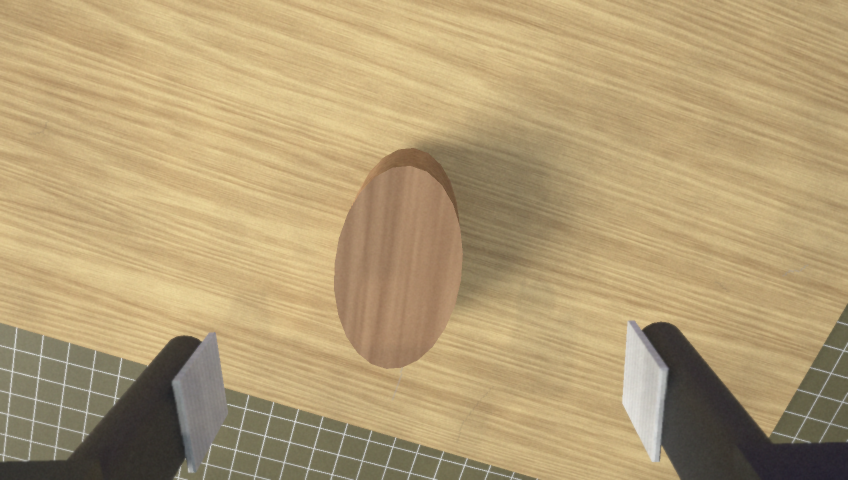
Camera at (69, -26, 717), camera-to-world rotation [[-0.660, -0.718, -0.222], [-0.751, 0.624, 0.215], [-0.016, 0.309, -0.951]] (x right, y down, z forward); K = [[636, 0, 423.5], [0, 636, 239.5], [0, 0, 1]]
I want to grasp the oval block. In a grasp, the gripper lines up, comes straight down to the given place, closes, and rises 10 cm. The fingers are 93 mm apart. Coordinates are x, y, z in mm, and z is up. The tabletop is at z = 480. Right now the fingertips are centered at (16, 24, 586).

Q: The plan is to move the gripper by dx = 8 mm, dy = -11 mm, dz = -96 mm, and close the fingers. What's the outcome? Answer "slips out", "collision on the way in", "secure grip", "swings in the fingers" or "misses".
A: secure grip

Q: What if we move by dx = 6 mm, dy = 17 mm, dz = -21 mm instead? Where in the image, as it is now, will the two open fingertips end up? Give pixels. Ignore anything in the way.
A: (186, 355) and (535, 345)

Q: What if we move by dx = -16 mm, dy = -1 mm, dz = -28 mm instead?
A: (299, 357) and (633, 348)

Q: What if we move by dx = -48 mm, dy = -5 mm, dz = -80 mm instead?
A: (395, 341) and (650, 334)

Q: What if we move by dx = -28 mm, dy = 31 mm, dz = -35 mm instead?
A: (255, 436) and (561, 429)
